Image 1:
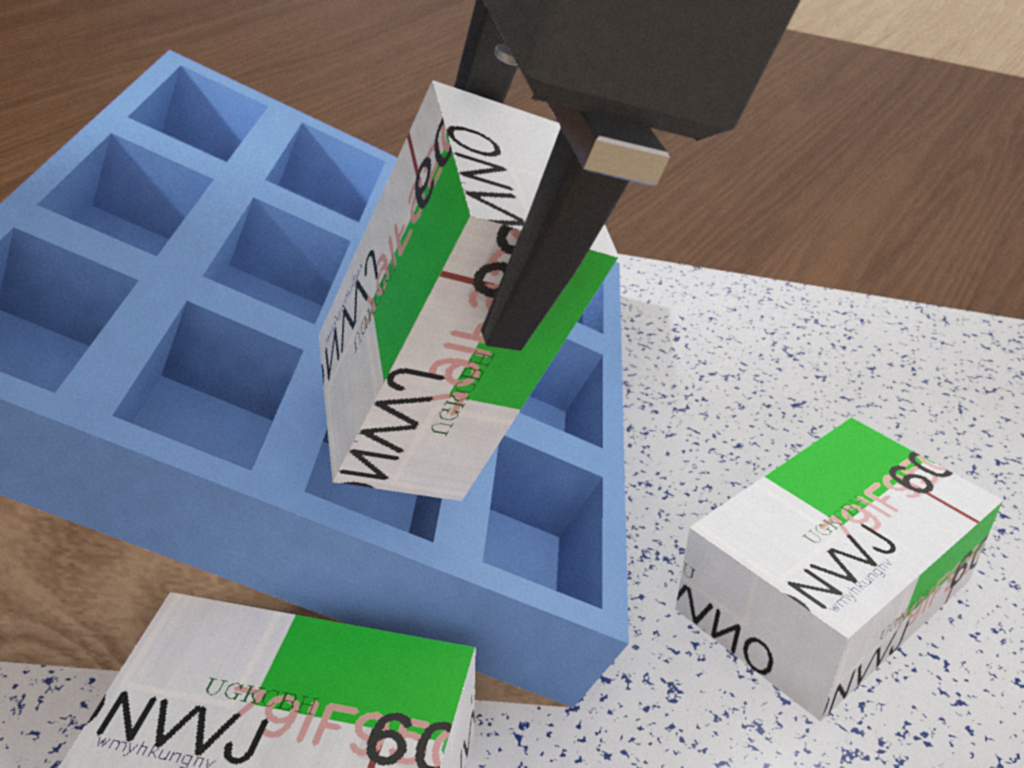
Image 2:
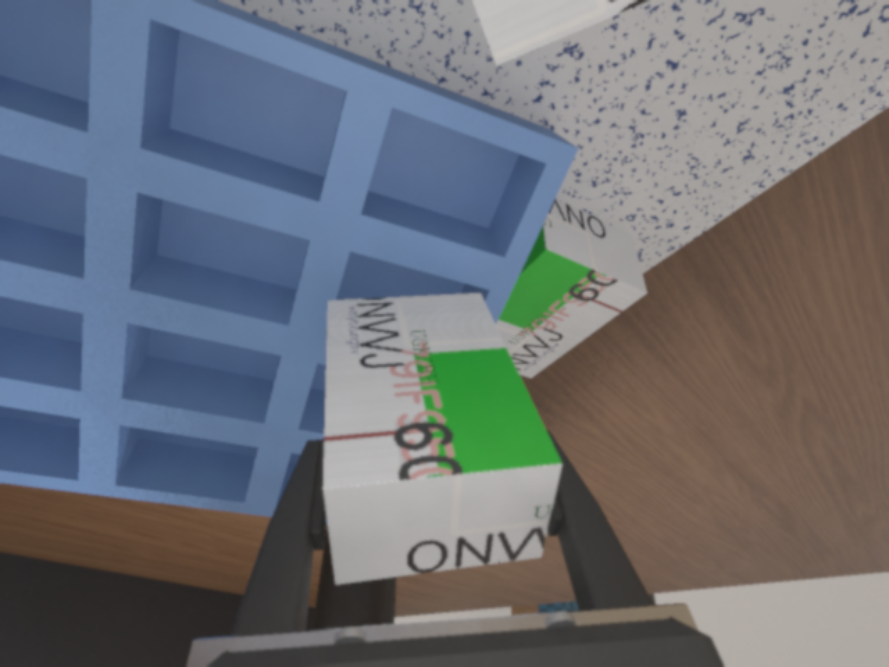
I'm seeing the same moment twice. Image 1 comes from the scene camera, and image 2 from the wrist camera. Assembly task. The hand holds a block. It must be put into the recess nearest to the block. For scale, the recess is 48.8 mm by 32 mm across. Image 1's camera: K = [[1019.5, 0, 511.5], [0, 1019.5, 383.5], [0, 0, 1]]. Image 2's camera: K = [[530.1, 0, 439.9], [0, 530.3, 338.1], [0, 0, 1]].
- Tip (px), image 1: x=387, y=415
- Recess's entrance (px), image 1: x=388, y=450
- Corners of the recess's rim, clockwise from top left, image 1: x=348, y=369, x=458, y=415, x=433, y=542, x=304, y=491
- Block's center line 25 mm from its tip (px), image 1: x=426, y=341
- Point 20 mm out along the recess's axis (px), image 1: x=418, y=393
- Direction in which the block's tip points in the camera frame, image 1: [-0.43, 0.69, 0.58]
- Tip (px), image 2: x=405, y=338
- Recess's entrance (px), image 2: x=407, y=312
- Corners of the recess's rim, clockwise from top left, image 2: x=350, y=251, x=490, y=290, x=456, y=364, x=325, y=334
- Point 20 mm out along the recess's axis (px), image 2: x=412, y=344
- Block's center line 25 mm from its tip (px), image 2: x=415, y=385
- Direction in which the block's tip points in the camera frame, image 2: [-0.16, -0.54, 0.82]
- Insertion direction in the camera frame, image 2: [-0.13, -0.54, 0.84]
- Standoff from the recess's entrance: 0.0102 m
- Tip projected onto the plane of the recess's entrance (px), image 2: x=403, y=322
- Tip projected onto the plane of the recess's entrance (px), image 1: x=372, y=443
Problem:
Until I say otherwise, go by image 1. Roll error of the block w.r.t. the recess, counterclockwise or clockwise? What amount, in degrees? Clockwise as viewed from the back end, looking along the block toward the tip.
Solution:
18 degrees counterclockwise
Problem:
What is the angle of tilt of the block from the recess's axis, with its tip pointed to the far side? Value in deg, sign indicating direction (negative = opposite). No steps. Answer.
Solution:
2
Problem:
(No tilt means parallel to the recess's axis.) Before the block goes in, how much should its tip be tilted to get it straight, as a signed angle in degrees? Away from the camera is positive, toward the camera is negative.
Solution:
-2°
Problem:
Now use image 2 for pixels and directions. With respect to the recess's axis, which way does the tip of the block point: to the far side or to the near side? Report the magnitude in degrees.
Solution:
1 degree to the near side
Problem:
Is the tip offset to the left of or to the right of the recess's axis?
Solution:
Left
